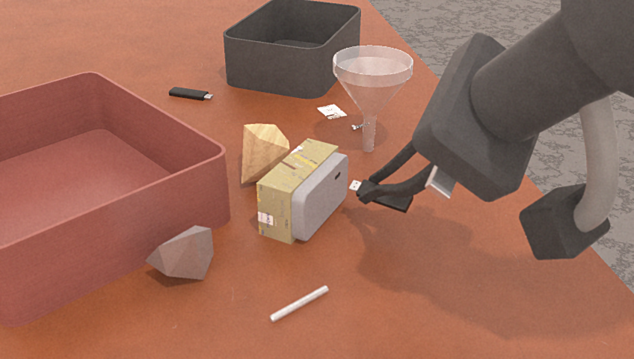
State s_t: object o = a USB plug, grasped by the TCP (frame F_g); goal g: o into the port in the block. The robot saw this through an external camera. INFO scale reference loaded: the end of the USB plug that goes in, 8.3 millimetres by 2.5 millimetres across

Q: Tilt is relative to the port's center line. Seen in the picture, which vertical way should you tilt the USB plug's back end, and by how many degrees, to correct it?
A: Up, 3°
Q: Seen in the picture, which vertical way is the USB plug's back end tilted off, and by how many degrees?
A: Down, 3°
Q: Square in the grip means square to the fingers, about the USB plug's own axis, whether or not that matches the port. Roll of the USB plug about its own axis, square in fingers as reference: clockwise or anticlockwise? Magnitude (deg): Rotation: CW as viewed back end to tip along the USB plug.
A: Unclear from this view: probably between 9 degrees clockwise and 32 degrees anticlockwise. I'd look again from closer, or from another side.
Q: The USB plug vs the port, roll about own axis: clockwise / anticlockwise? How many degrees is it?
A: Unclear from this view: probably between 4 degrees anticlockwise and 44 degrees anticlockwise. I'd look again from closer, or from another side.
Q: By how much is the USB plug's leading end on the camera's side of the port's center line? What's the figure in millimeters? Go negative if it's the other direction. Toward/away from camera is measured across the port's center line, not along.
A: 3.4
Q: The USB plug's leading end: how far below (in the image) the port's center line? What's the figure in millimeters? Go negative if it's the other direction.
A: 3.4
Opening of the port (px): (337, 175)
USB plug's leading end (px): (351, 184)
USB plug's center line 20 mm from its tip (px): (376, 193)
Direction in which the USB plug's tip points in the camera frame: [-0.86, -0.30, 0.40]
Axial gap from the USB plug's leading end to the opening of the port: 13.4 mm
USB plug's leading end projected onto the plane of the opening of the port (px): (334, 179)
